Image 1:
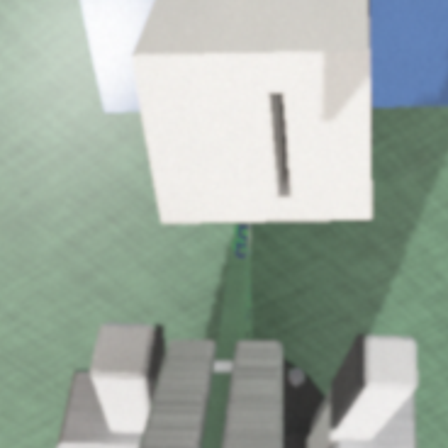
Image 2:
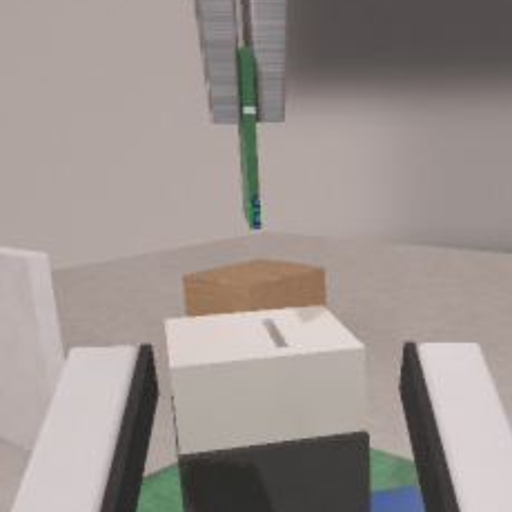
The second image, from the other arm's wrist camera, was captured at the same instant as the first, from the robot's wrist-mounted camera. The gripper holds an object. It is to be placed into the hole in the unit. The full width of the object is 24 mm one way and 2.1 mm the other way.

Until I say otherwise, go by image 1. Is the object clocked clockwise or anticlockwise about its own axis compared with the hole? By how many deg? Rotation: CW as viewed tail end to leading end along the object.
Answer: Clockwise, 4°

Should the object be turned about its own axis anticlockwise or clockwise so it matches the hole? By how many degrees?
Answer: Anticlockwise, 4°

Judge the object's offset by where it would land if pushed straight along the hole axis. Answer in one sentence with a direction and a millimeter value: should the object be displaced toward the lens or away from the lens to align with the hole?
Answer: It should be displaced 2.7 mm toward the lens.

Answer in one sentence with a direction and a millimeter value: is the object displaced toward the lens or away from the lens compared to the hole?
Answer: It is displaced 2.7 mm away from the lens.

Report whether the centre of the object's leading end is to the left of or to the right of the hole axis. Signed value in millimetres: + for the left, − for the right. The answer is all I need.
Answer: 3.2
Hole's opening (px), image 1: [280, 147]
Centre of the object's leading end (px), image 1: [244, 277]
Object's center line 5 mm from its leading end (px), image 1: [240, 307]
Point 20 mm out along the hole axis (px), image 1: [270, 241]
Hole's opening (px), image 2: [274, 332]
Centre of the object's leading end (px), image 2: [251, 221]
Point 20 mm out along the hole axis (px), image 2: [268, 241]
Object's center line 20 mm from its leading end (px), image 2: [246, 118]
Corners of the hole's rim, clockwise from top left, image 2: [260, 319], [270, 318], [289, 346], [278, 347]
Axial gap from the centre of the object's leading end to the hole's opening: 24.6 mm
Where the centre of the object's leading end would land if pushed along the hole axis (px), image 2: [259, 336]
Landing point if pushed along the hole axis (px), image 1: [261, 157]
